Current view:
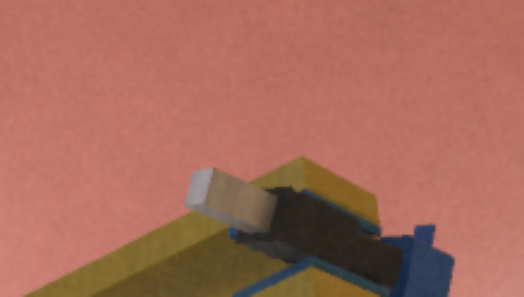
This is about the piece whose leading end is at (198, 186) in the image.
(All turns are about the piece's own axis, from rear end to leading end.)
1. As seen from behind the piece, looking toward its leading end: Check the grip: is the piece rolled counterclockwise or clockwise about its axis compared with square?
counterclockwise
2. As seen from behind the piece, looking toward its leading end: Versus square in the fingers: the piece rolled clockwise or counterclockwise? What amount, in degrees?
counterclockwise, 22°
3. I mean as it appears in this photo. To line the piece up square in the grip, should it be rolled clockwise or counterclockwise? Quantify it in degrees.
counterclockwise, 22°
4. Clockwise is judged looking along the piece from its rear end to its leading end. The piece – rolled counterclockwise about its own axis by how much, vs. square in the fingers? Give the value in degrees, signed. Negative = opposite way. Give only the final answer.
22
